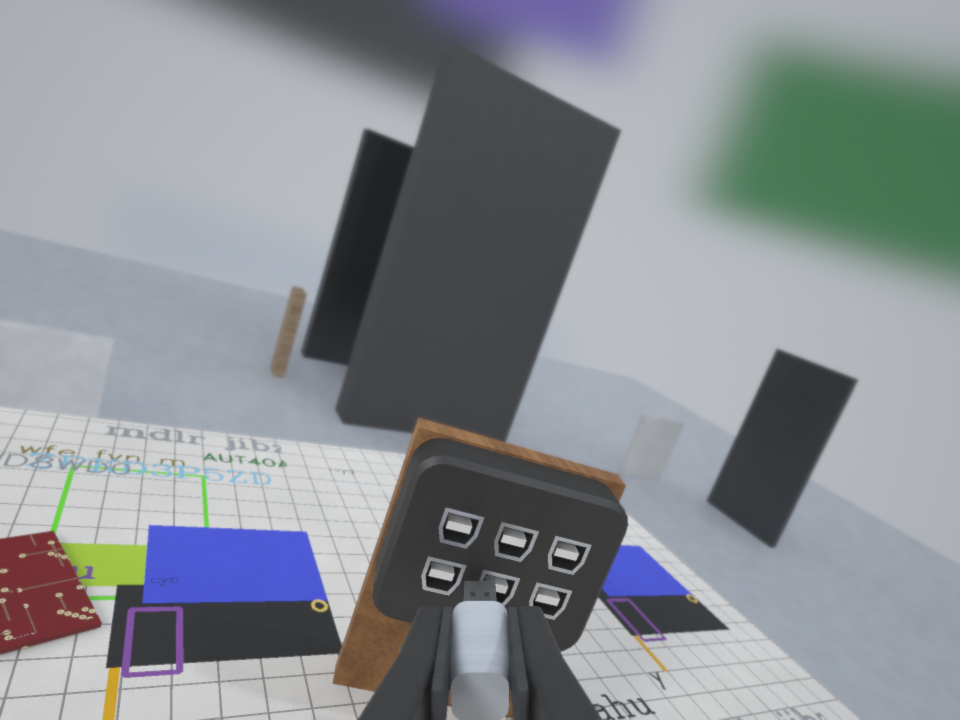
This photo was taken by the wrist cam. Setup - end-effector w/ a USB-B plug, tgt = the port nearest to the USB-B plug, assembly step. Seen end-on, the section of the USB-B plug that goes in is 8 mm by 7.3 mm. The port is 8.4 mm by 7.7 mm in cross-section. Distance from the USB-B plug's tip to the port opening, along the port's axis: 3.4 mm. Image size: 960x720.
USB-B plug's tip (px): (480, 593)
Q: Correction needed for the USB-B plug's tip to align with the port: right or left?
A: Right
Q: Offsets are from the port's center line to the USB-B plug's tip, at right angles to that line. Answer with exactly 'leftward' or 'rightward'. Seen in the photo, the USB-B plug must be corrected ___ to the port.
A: rightward
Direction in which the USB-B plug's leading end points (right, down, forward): [0.00, -0.23, 0.97]
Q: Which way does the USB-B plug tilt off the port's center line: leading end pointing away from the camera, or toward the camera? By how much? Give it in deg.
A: Away, 2.5 degrees
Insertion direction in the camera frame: [-0.11, -0.26, 0.96]
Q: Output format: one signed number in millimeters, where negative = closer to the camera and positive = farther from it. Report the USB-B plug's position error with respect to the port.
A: -2.5
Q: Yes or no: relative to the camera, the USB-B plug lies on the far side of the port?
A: No
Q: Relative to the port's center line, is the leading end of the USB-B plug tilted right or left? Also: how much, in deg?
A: Right, 5.8 degrees
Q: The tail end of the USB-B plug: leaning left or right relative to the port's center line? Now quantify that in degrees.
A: Left, 5.8 degrees
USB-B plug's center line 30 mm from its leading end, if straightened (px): (495, 682)
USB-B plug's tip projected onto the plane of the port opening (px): (478, 585)
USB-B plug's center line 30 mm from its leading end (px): (479, 679)
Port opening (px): (495, 589)
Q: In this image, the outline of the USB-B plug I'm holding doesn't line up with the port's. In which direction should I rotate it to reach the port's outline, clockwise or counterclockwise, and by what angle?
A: Clockwise, 18.9°.
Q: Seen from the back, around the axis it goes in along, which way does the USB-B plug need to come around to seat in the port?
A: Clockwise
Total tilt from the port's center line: 6.3 degrees
